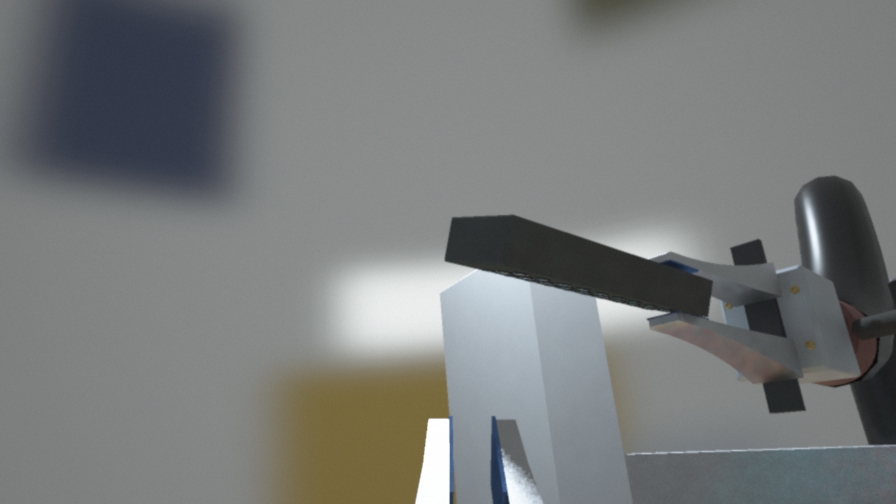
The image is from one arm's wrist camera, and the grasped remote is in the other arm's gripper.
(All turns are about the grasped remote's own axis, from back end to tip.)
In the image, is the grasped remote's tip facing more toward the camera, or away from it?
Toward
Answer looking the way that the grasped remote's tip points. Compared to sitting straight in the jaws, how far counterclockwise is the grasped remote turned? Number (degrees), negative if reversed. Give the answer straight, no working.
20
